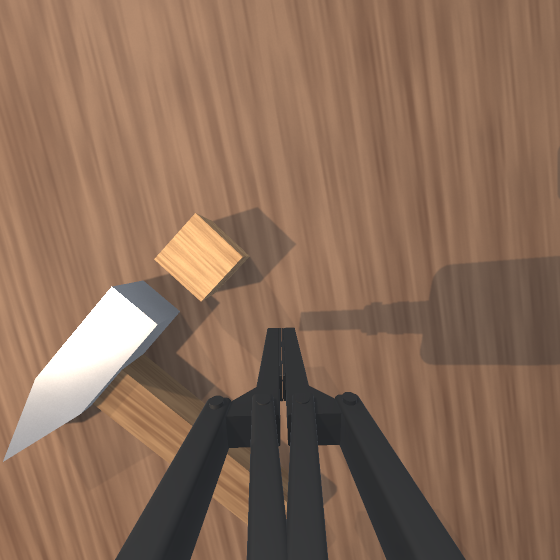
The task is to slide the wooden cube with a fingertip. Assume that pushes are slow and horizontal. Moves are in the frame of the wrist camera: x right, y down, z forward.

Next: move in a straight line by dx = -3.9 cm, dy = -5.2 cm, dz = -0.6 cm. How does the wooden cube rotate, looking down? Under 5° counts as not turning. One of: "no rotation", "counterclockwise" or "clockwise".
counterclockwise
